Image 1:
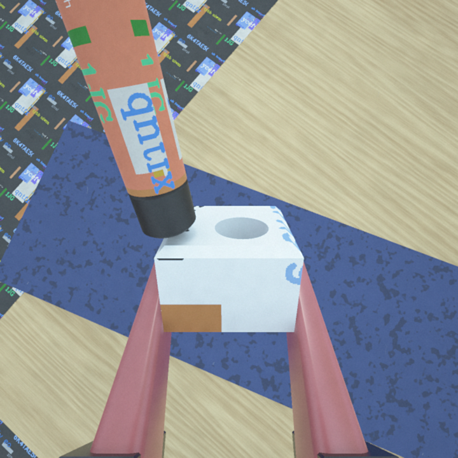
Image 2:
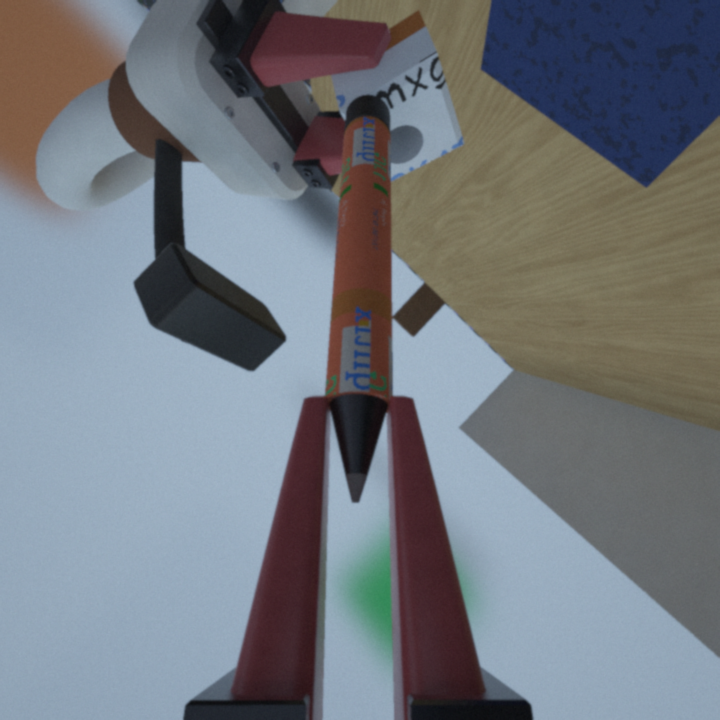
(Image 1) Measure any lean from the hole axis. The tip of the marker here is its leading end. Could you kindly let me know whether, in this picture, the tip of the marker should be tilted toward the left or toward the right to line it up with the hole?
The tip should be tilted toward the left.
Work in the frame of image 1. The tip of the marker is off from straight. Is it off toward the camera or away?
away
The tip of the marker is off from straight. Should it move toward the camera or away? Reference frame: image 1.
toward
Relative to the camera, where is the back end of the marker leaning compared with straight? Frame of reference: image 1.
Toward the camera
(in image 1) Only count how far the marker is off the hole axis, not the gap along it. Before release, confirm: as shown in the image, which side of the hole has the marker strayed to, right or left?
Left
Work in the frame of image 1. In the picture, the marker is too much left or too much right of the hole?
Too much left
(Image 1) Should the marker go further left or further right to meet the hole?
right
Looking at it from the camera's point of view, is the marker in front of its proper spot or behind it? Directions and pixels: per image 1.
front
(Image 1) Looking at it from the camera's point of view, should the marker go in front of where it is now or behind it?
behind
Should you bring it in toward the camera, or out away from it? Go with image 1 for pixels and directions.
Out away from it
